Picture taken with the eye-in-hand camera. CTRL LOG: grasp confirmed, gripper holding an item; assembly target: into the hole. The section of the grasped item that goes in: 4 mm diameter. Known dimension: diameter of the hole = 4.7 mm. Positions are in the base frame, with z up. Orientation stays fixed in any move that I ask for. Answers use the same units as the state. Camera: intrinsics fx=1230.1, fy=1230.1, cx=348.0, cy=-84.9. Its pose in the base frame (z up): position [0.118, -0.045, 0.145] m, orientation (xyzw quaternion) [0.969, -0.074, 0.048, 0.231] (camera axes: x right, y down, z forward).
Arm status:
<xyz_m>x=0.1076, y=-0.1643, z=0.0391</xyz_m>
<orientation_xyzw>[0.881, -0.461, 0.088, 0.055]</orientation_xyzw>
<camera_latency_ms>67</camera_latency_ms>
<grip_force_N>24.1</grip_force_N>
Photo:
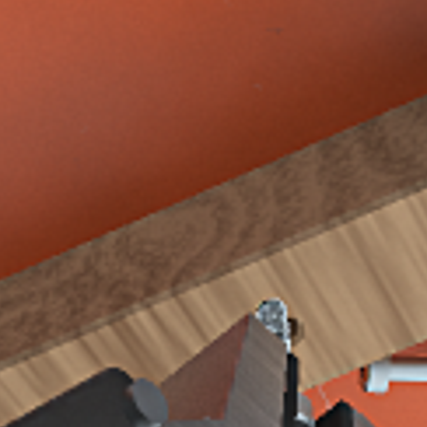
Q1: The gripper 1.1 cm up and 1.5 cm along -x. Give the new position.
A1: x=0.0926, y=-0.1643, z=0.0501
